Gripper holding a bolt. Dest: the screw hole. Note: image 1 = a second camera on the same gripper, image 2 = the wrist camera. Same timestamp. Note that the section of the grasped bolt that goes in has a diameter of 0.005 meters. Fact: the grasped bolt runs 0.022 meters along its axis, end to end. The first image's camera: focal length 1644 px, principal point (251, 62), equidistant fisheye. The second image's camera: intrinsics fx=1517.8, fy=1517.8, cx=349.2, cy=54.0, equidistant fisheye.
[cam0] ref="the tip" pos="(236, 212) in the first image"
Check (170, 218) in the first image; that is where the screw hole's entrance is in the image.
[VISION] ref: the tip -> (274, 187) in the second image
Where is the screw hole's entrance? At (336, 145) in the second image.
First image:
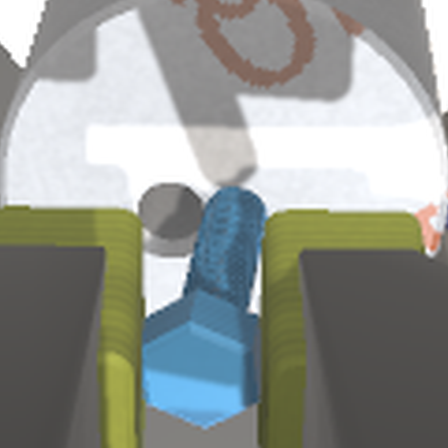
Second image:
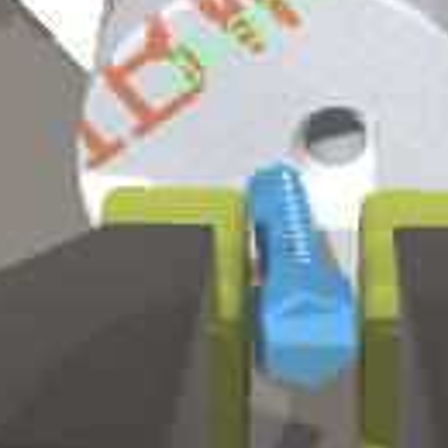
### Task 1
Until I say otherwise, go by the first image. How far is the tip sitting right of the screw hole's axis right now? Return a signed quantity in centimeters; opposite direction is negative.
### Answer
0.5

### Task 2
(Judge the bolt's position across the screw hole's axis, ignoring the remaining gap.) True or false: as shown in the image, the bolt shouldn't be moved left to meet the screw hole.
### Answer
False

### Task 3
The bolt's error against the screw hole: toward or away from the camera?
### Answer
Toward
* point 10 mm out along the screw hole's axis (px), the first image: (161, 289)
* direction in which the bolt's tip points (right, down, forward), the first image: [0.11, -0.44, 0.89]
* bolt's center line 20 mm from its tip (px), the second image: (305, 331)
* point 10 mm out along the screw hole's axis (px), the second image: (343, 209)
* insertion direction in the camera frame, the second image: [-0.07, -0.45, 0.89]
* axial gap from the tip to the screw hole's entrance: 0.3 cm
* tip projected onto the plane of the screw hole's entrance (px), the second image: (273, 171)
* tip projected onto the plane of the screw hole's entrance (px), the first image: (237, 194)

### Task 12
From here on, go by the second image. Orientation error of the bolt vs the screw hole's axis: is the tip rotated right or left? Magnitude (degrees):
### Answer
left, 5°

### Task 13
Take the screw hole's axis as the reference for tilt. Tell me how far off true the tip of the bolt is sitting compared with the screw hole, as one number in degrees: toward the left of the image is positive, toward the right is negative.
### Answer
5°
